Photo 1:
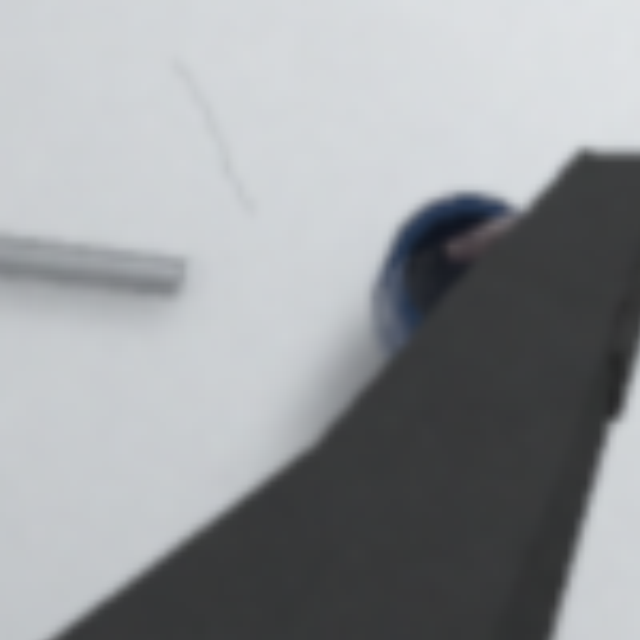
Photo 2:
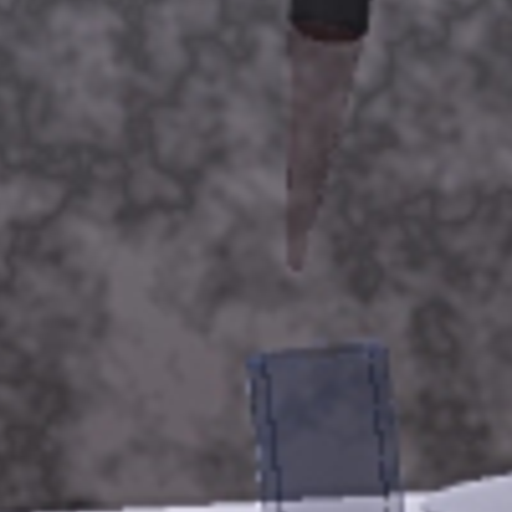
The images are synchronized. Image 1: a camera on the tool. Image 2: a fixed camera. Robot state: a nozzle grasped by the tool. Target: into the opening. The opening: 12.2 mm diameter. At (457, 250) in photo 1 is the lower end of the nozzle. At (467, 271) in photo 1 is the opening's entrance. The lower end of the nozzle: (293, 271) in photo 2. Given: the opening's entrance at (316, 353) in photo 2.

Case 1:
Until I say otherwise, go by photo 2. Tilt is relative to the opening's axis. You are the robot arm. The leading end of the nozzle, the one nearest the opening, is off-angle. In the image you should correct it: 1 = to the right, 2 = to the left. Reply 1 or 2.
1
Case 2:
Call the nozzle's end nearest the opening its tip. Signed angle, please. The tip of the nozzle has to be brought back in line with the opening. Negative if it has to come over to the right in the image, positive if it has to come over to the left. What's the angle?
-14°
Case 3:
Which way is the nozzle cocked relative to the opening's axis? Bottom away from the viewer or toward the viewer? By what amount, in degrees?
toward, 18 degrees
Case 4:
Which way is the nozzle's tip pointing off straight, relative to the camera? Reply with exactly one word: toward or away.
toward
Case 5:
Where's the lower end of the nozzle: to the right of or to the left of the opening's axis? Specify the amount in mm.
left, 1.6 mm
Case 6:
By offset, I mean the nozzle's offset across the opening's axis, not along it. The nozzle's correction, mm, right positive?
1.6 mm
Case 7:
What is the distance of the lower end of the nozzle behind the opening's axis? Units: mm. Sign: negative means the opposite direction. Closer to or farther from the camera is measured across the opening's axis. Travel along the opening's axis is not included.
-0.6
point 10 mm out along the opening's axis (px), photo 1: (472, 260)
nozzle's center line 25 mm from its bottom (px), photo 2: (323, 59)
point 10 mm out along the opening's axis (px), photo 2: (307, 266)
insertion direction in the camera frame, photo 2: [0.07, 0.98, 0.20]
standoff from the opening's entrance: 9.5 mm
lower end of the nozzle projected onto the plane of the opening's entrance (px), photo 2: (302, 355)
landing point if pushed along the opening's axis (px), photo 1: (453, 261)
